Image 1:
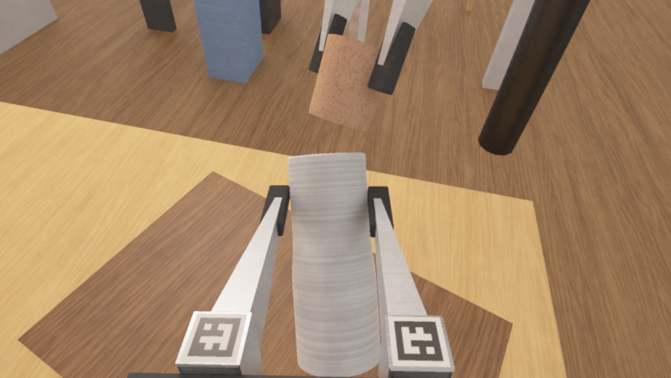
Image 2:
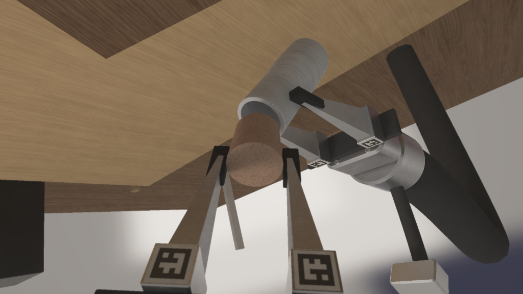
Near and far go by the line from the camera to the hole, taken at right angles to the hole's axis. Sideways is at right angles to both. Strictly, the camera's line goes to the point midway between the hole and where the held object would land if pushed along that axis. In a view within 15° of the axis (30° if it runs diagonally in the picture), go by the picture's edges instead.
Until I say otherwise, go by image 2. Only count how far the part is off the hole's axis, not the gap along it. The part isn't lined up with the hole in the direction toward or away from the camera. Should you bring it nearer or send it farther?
Farther
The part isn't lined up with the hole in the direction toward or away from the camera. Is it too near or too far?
Too near
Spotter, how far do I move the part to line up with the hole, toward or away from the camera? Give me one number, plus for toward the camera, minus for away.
-5.8 mm
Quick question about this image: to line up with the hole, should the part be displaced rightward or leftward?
It should be displaced leftward.
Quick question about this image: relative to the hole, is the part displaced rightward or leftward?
It's displaced rightward.
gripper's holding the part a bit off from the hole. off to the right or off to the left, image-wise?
to the right
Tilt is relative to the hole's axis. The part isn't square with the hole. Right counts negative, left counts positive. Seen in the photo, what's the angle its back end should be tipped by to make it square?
17°
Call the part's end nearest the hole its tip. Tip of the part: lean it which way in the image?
Right
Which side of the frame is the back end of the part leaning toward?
Right
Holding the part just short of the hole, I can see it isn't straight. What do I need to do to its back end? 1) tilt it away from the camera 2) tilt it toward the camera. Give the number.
1
